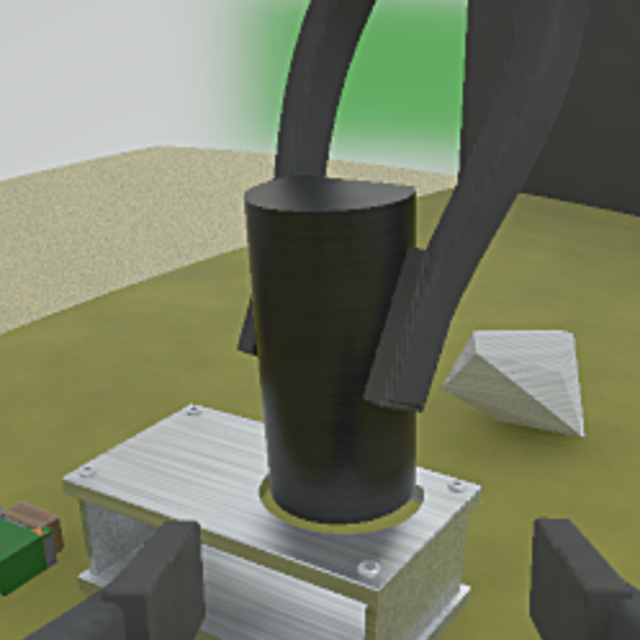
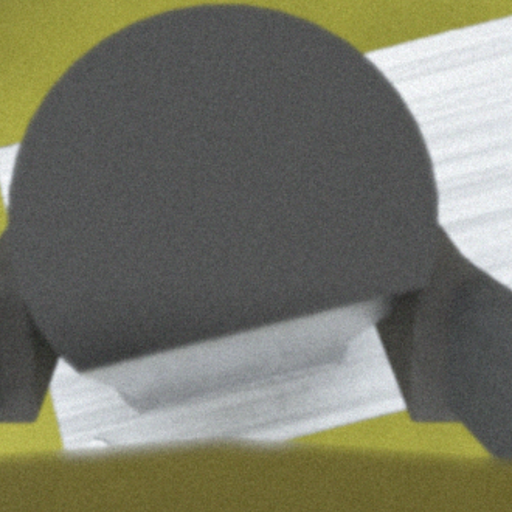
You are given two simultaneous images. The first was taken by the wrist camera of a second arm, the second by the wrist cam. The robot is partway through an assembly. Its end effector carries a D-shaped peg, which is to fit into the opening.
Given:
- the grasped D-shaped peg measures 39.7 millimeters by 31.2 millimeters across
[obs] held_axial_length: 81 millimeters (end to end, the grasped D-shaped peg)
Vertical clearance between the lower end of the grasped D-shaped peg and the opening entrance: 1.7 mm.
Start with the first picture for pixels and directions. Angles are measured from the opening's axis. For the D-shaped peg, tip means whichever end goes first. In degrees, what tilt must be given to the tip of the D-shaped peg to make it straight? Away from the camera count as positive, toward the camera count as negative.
-3°
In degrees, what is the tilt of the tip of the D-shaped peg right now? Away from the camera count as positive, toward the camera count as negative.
+3°
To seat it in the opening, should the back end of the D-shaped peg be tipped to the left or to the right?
right
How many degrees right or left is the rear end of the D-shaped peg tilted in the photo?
3° left.
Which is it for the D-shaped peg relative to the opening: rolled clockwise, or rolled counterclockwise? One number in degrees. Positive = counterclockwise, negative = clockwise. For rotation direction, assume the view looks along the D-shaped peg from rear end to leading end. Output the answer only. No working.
0
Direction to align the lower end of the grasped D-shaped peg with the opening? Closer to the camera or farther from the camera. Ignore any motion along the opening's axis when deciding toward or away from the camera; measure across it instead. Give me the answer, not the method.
closer
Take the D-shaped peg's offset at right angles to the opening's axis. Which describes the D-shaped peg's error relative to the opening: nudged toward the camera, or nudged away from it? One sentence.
It's nudged away from the camera.
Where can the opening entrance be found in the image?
(341, 490)
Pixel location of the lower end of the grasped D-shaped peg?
(342, 483)
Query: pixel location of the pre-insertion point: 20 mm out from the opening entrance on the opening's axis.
(343, 423)
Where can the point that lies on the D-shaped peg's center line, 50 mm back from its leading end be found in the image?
(335, 311)
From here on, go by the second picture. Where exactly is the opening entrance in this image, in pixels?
(220, 307)
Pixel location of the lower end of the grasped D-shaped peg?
(222, 310)
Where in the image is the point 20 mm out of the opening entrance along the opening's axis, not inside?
(220, 302)
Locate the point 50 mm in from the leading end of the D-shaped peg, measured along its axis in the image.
(221, 263)
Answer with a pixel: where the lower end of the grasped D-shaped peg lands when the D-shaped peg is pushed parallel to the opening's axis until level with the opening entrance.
(222, 311)
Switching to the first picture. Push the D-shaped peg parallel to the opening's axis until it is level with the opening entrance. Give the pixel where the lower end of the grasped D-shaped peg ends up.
(342, 489)
